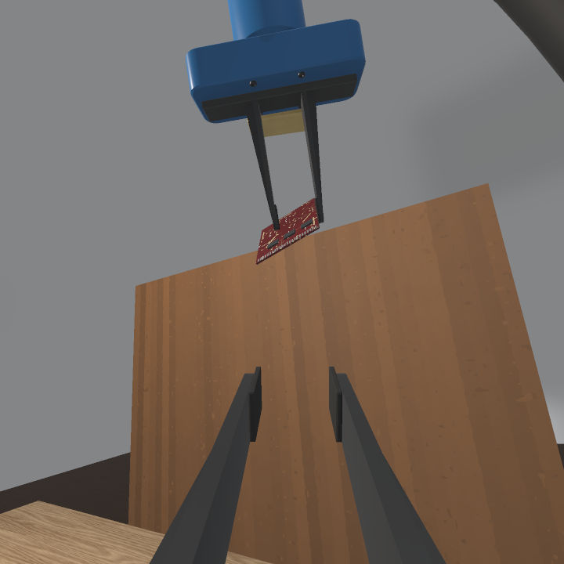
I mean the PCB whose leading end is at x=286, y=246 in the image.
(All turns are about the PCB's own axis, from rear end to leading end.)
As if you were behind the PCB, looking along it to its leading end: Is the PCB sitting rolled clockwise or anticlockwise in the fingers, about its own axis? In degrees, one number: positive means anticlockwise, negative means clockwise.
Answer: -25
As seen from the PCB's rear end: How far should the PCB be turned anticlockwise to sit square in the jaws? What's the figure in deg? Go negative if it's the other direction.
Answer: 25
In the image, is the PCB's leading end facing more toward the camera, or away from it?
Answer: toward
